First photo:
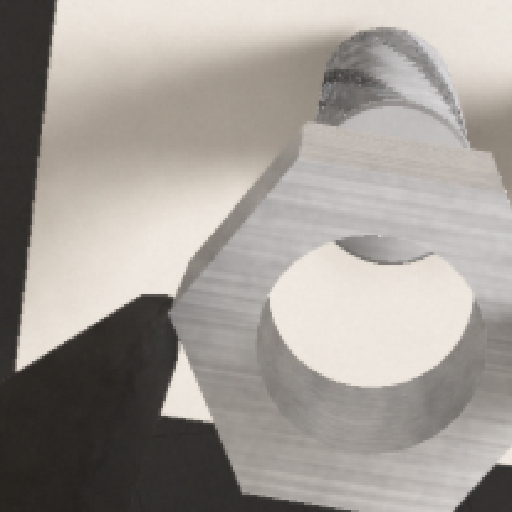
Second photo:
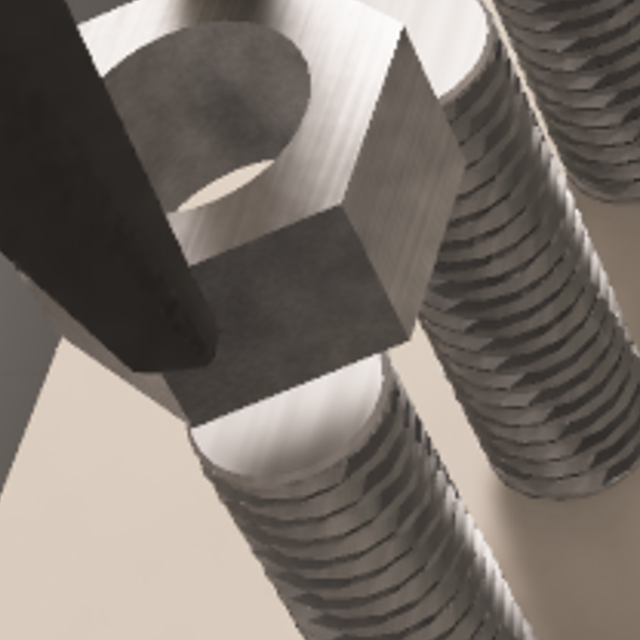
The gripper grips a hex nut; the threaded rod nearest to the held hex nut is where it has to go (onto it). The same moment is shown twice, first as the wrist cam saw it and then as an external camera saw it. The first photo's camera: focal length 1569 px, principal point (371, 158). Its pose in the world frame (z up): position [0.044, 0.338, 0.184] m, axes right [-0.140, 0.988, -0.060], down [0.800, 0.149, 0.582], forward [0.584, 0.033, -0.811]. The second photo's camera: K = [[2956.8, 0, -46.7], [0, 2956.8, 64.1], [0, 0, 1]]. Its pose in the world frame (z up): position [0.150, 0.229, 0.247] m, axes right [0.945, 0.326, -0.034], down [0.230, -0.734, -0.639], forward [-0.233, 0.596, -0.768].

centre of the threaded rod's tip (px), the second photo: (284, 393)
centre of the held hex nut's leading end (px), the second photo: (260, 251)
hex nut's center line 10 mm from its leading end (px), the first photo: (371, 330)
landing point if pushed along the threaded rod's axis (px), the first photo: (371, 234)
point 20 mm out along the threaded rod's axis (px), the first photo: (395, 244)
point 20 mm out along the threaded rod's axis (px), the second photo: (184, 211)
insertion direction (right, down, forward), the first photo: [0.00, -0.22, 0.98]
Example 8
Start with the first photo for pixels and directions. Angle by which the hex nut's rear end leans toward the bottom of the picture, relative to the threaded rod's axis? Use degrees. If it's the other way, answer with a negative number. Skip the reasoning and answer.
0
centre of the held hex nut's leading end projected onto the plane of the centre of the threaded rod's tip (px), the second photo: (343, 407)
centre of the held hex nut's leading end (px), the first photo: (371, 289)
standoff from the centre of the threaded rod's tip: 17.1 mm
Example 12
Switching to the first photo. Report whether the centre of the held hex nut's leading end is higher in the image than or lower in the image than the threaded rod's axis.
lower
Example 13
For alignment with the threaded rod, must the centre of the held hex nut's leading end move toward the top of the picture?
yes
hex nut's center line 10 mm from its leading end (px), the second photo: (207, 152)
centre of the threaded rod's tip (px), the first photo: (391, 184)
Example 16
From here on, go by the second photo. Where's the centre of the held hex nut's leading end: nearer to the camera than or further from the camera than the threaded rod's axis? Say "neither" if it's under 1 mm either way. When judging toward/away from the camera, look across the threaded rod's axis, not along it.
nearer
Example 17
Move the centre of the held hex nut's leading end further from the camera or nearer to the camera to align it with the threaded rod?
further
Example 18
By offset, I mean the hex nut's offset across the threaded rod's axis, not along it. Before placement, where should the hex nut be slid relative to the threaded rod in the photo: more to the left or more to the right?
It should be slid more to the left.
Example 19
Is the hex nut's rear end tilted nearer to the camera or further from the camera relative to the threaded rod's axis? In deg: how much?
0 deg
